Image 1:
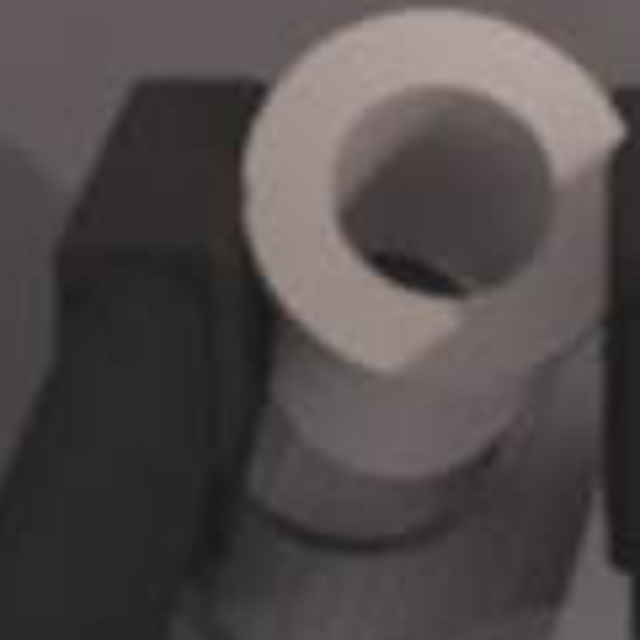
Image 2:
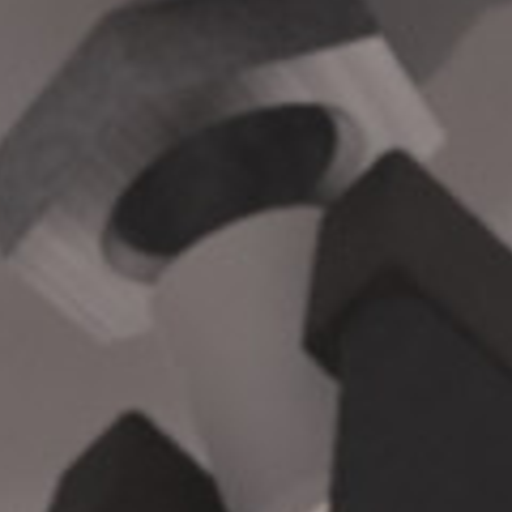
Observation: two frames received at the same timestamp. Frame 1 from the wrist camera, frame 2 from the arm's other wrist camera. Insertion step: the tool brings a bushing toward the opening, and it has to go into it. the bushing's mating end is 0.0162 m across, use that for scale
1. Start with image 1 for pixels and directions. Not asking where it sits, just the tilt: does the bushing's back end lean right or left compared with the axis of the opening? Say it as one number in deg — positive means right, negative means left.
2
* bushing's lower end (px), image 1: [398, 346]
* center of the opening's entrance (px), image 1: [363, 378]
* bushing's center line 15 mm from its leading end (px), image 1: [427, 247]
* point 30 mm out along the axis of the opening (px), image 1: [399, 175]
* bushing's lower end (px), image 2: [248, 272]
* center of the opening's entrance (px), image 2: [236, 196]
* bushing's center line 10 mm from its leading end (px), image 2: [299, 385]
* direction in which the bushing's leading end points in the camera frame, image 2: [-0.40, -0.71, 0.57]
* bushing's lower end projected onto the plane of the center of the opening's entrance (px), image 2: [218, 210]
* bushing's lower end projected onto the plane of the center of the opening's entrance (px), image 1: [391, 382]
